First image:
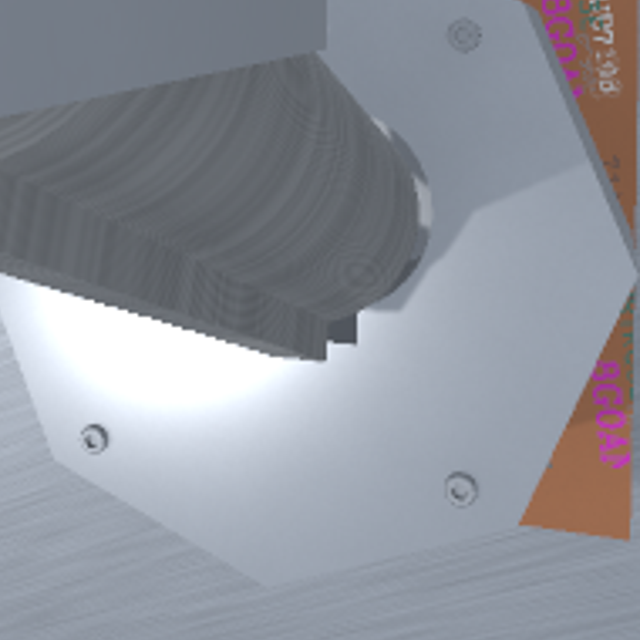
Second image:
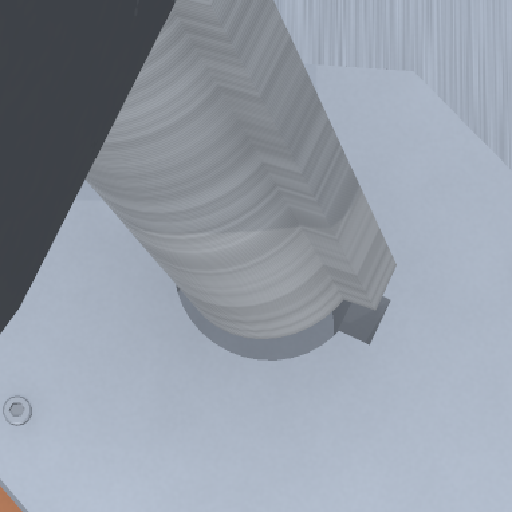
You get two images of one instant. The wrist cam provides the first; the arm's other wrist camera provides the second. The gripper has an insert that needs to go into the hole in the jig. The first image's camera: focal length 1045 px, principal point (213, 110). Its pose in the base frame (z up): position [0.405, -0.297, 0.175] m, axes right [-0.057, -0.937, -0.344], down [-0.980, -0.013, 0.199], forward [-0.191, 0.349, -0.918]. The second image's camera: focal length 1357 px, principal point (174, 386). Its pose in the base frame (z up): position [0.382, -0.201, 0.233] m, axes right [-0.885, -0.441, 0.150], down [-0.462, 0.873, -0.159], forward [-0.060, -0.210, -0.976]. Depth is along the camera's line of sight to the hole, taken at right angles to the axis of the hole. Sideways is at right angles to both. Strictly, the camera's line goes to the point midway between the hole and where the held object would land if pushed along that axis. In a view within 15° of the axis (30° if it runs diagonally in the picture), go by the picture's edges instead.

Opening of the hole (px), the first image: (328, 208)
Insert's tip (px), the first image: (315, 218)
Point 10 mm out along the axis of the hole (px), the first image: (308, 220)
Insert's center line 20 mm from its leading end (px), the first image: (261, 178)
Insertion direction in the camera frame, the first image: [0.35, -0.05, 0.94]
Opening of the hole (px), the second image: (268, 269)
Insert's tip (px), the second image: (274, 252)
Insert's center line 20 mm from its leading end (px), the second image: (232, 189)
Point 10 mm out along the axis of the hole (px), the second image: (274, 247)
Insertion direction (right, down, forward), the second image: [-0.02, 0.23, 0.97]
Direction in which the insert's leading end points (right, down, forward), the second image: [0.33, 0.31, 0.89]
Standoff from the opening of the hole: 7.2 mm
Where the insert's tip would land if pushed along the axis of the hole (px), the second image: (269, 268)
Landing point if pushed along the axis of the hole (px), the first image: (329, 210)

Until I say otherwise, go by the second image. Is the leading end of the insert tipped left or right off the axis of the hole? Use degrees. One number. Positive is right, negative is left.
+21
